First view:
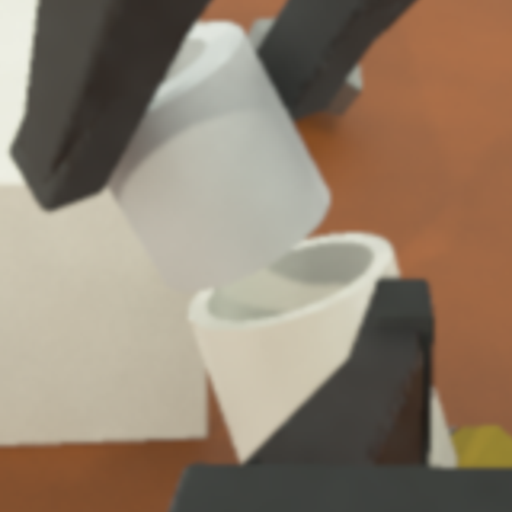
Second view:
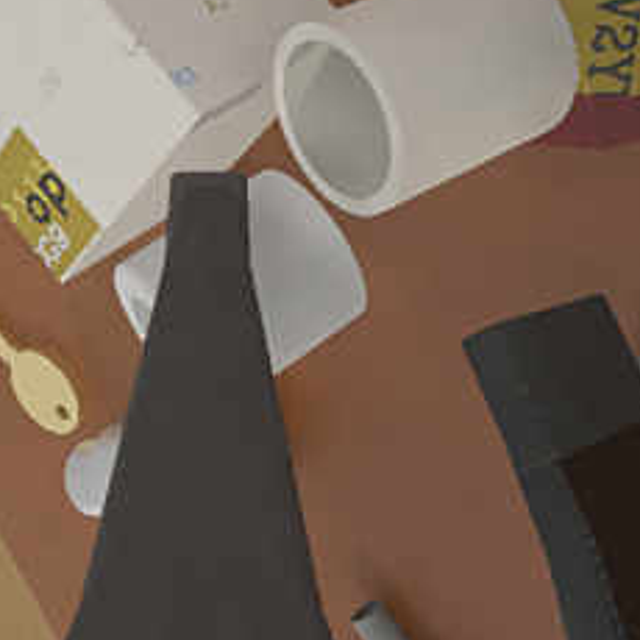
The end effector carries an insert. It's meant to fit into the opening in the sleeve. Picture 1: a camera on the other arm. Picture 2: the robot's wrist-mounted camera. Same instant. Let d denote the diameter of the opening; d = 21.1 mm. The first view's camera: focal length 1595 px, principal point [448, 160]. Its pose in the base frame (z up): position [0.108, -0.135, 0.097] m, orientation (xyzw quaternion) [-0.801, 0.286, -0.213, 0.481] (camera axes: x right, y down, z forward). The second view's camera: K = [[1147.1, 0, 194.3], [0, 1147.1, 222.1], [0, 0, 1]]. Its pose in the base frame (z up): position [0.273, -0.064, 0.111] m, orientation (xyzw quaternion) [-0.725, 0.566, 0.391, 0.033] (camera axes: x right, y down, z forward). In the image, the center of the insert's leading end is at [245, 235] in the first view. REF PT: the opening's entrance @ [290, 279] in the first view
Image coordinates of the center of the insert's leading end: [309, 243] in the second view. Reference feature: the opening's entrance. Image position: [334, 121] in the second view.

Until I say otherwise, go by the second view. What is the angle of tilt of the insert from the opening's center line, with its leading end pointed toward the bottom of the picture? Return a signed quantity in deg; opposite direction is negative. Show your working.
Leading end at [309, 243]
10 mm back along its center line: [243, 288]
If it were straight, that would be at [241, 276]
The difference has a component of 12.2 px toward the bottom of the picture
At about 8.56 px/mm, that's 12.2 / 8.56 = 1.4 mm
Its rear end leans asin(1.4 / 10) = 8° that way, so its leading end points toward the top of the picture
Answer: -8

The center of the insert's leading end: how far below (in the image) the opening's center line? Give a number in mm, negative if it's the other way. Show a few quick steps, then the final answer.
Leading end at [309, 243], opening at [334, 121]
Gap along the axis ≈ 10.9 mm
Pushed straight in, it lands at [379, 209]
Its miss has a component of 98.8 px toward the bottom of the picture
Scale that way ≈ 8.06 px/mm
Offset = 98.8 / 8.06 = 12.3 mm
Answer: +12.3

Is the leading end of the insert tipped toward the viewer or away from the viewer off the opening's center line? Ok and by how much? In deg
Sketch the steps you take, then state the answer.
Leading end at [309, 243]
10 mm back along its center line: [243, 288]
If it were straight, that would be at [241, 276]
The difference has a component of 4.8 px away from the viewer
At about 3.61 px/mm, that's 4.8 / 3.61 = 1.3 mm
Its rear end leans asin(1.3 / 10) = 7° that way, so its leading end points toward the viewer
Answer: 7° toward
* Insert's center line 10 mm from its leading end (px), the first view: [204, 160]
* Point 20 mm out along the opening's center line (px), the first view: [239, 126]
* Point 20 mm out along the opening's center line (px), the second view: [201, 179]
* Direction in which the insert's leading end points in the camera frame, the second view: [0.80, -0.52, 0.28]
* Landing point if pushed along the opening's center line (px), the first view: [275, 322]

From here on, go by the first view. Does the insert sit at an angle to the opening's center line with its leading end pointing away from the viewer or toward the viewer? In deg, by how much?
5° away
